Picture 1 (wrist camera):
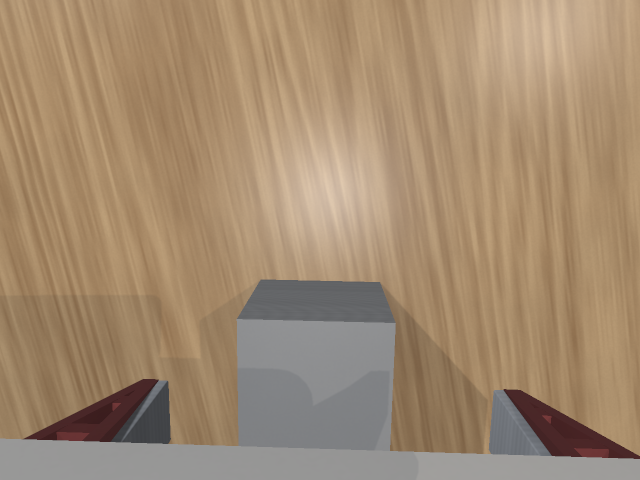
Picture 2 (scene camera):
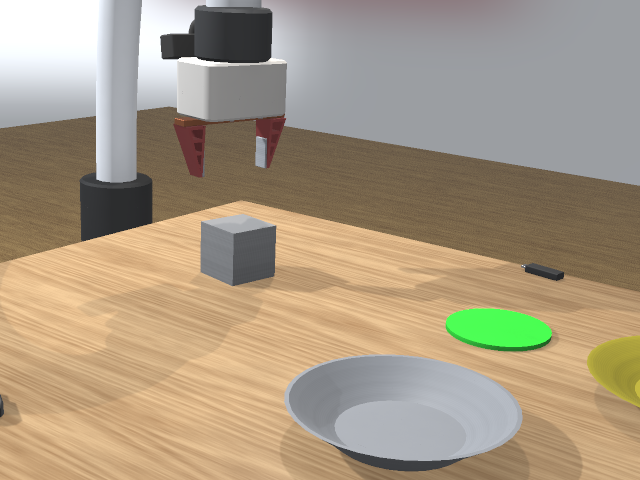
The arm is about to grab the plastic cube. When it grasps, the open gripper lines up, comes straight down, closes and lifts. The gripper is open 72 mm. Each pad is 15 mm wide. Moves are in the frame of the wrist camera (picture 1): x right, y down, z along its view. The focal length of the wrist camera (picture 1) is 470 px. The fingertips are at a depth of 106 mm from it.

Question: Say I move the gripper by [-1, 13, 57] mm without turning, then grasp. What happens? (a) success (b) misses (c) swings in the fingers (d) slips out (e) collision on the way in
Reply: a
